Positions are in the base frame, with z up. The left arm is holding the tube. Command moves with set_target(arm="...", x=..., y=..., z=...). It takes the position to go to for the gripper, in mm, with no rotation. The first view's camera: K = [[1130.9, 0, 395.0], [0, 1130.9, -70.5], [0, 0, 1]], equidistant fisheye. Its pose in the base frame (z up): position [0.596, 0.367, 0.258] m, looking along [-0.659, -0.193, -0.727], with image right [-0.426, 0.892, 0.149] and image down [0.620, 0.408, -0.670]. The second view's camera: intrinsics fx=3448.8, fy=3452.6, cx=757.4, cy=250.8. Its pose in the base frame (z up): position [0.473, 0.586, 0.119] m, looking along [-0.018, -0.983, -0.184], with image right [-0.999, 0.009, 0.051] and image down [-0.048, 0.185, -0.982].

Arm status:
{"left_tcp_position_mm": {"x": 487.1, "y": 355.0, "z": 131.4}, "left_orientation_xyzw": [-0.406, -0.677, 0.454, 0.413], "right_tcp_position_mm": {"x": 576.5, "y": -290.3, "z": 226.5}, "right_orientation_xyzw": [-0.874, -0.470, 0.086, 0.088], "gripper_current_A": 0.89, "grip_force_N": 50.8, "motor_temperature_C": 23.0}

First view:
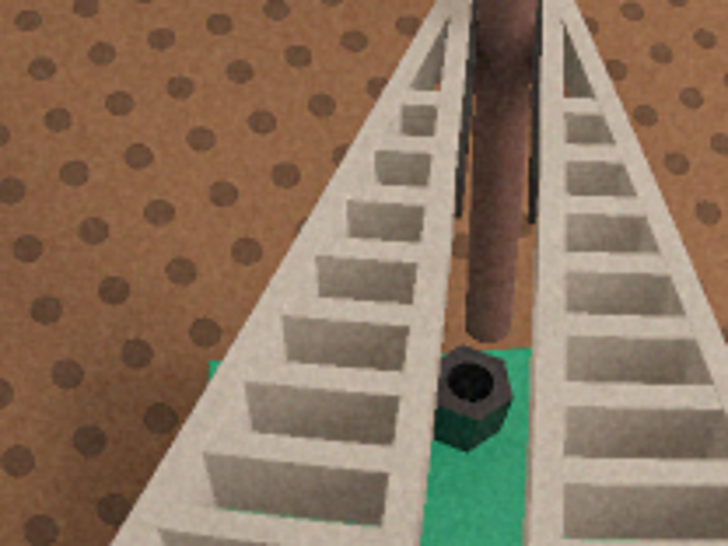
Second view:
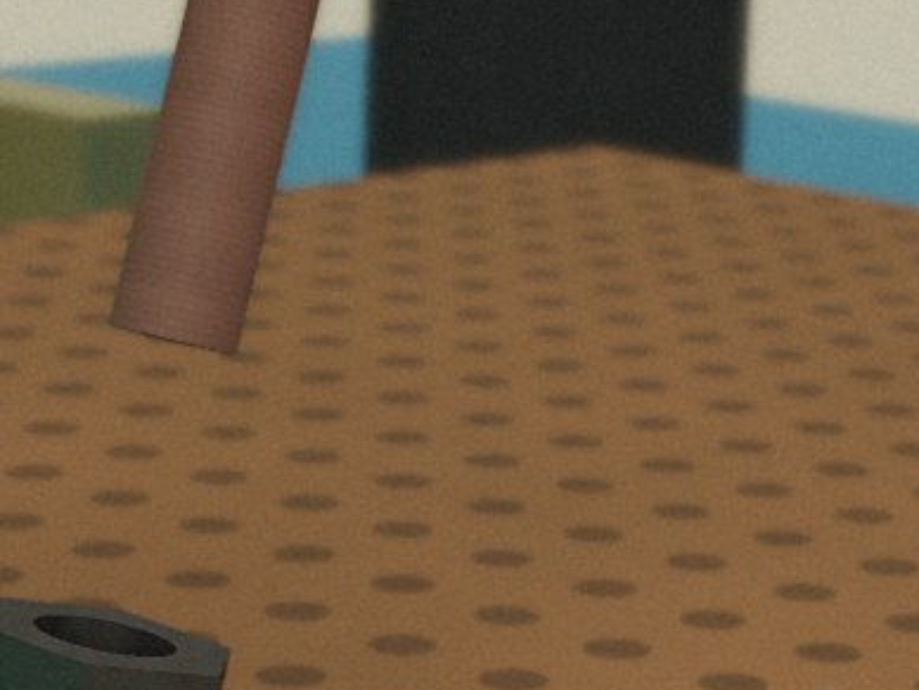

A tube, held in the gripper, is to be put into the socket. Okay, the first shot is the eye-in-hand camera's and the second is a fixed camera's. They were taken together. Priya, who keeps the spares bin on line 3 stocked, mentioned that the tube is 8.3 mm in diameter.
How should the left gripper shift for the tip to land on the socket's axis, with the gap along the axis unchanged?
set_target(arm="left", x=487.1, y=355.1, z=131.4)
